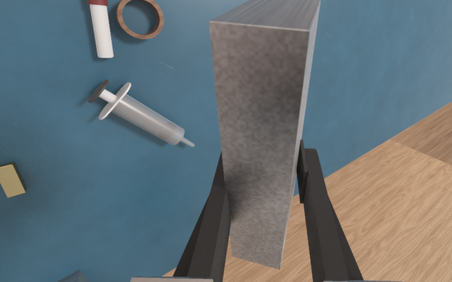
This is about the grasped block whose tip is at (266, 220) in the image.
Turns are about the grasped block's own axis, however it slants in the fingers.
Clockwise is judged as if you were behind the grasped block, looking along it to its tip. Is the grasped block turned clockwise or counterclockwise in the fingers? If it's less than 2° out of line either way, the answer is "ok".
clockwise
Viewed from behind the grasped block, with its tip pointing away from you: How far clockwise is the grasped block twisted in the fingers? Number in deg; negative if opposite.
13
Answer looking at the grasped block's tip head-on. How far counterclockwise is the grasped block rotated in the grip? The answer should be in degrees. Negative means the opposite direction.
13
